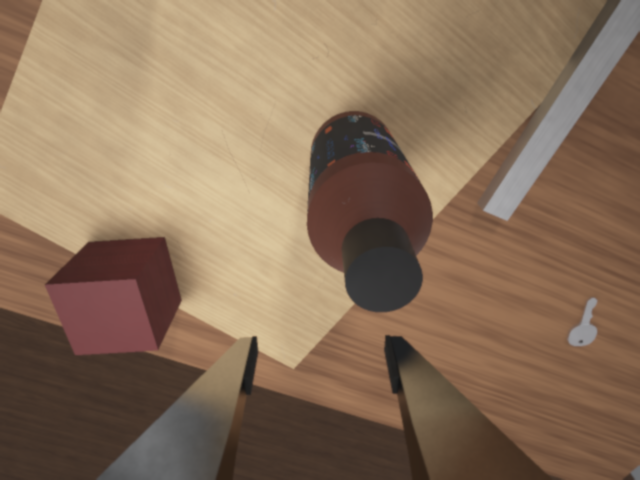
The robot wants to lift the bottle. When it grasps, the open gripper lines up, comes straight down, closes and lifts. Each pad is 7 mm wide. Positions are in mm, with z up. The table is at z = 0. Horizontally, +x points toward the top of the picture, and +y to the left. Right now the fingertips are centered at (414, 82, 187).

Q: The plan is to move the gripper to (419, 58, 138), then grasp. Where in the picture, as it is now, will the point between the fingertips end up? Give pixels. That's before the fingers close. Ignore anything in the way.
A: (380, 252)

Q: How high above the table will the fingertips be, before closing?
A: 138 mm

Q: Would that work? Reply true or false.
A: true
